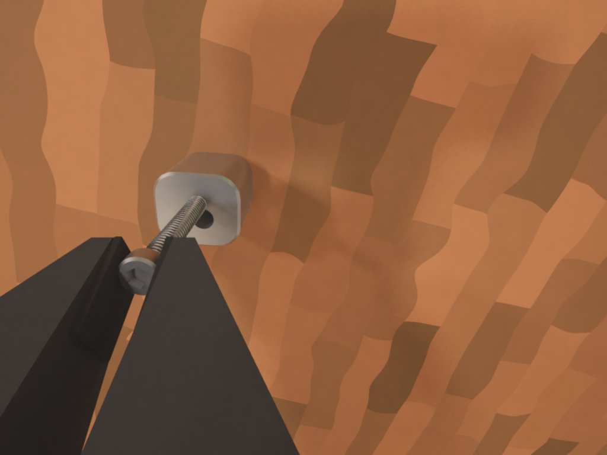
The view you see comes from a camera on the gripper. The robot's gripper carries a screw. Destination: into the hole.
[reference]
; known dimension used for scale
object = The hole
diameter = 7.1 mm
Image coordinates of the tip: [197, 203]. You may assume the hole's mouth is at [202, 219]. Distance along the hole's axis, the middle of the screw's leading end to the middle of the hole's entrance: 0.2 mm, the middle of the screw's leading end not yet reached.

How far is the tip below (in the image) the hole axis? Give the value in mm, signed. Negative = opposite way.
-5.4

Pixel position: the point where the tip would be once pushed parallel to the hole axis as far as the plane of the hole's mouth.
[198, 203]

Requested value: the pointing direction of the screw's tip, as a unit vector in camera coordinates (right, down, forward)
[0.00, -0.41, 0.91]

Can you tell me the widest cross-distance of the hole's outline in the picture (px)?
22 px

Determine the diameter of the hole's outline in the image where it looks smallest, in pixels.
19 px

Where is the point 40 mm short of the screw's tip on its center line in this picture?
[147, 267]

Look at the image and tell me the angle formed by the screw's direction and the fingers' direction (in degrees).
24°

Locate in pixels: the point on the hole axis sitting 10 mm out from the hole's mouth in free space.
[194, 232]

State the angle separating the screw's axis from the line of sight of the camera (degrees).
26°

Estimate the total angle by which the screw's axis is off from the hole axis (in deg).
0°
